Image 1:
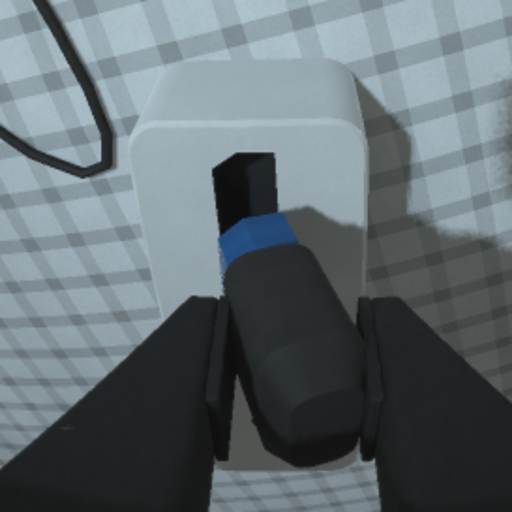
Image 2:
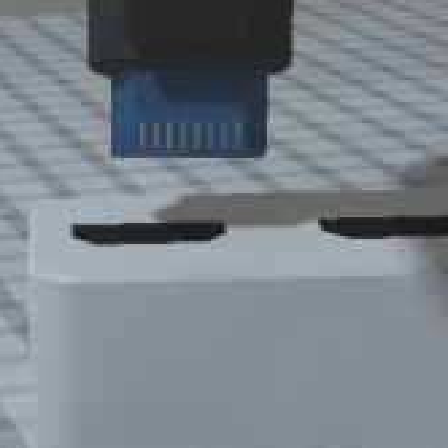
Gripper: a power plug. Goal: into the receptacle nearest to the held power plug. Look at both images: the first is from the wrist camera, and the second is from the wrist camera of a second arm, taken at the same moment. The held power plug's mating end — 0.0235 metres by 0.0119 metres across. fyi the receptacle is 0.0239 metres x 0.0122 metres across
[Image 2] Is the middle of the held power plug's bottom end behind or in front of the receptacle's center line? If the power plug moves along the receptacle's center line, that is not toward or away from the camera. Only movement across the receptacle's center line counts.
behind
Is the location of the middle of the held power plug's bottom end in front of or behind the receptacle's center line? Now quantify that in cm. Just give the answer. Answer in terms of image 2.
0.2 cm behind
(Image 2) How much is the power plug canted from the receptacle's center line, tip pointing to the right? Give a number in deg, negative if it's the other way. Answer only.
0
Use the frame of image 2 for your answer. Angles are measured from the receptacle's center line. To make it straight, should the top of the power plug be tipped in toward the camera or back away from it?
It should be tipped 18 degrees in toward the camera.
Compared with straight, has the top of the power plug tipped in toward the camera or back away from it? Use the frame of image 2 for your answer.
It has tipped 18 degrees back away from the camera.
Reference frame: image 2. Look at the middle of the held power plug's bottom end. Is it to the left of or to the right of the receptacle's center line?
right
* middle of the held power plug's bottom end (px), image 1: (251, 265)
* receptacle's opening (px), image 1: (246, 203)
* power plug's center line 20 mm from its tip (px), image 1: (284, 342)
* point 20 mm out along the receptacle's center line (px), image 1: (238, 272)
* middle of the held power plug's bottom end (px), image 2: (188, 154)
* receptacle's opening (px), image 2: (148, 233)
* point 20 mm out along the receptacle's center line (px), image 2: (148, 98)
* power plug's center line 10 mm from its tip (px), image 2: (189, 85)
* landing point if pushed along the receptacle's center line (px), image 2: (187, 230)
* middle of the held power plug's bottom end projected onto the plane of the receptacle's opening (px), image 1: (255, 227)
